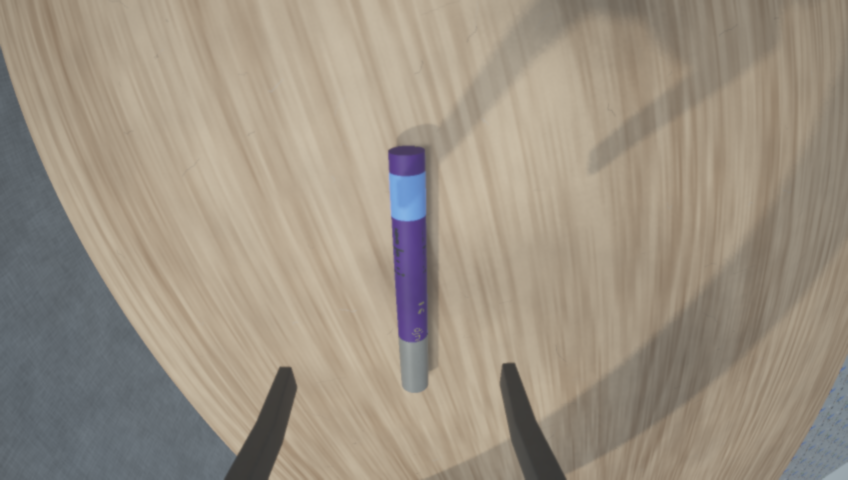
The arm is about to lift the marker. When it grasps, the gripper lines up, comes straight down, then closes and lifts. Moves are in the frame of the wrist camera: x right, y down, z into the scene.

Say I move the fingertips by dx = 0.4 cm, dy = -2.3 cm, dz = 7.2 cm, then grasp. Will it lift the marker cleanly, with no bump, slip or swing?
Yes.

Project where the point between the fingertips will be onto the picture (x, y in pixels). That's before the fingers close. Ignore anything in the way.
[411, 288]

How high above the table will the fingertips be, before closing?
0.9 cm

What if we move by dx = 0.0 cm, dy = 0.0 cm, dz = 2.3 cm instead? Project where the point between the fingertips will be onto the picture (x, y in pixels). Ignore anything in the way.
[399, 360]

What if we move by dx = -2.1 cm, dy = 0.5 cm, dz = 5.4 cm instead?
[358, 352]
